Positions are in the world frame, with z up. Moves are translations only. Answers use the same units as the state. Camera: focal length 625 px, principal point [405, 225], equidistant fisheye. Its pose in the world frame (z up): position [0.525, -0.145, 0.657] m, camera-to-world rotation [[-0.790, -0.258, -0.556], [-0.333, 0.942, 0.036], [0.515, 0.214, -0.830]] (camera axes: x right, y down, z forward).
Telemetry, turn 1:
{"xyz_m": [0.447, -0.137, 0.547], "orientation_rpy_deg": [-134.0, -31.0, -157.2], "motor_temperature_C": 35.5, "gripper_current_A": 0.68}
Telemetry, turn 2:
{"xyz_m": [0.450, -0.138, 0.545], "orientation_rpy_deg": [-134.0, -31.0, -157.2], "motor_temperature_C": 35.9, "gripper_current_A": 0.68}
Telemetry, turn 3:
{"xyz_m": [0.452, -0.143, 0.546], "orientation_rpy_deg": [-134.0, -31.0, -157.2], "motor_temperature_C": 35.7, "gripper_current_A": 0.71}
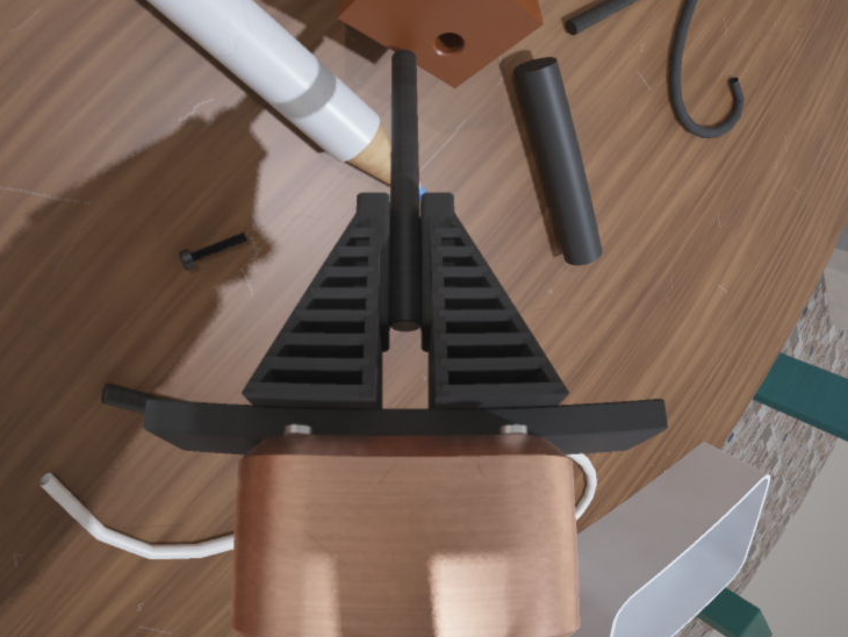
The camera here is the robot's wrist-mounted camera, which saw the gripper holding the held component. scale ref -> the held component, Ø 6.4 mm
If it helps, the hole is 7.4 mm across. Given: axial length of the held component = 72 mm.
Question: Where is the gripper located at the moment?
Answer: [0.452, -0.143, 0.546]
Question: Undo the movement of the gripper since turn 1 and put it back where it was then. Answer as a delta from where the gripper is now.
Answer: [-0.005, 0.006, 0.001]
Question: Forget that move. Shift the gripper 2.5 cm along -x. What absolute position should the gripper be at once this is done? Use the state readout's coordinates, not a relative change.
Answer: [0.427, -0.143, 0.546]
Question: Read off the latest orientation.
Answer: [-134.0, -31.0, -157.2]
